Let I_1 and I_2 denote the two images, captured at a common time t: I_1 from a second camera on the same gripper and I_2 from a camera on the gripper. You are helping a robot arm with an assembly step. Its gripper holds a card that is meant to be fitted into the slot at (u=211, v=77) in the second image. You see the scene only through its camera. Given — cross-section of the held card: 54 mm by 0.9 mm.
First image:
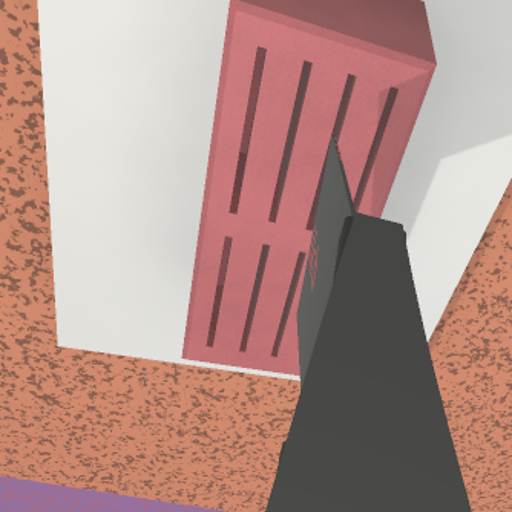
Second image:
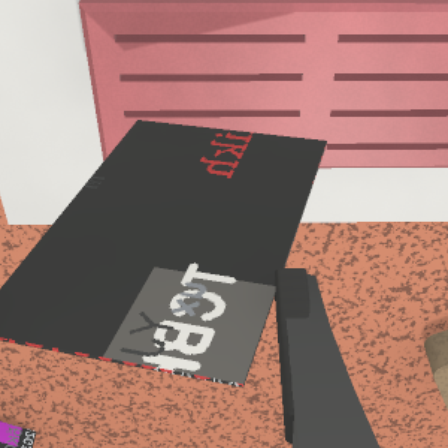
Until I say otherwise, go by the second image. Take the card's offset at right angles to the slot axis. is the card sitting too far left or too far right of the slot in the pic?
too far right

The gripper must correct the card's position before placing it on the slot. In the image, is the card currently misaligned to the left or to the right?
To the right

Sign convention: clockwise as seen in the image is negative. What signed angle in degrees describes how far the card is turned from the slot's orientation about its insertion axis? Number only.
2

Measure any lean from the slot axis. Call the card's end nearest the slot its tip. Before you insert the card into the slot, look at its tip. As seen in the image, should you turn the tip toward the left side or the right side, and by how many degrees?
The left side, 16 degrees

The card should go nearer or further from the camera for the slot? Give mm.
Nearer, 2.3 mm.

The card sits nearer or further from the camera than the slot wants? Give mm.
Further, 2.3 mm.
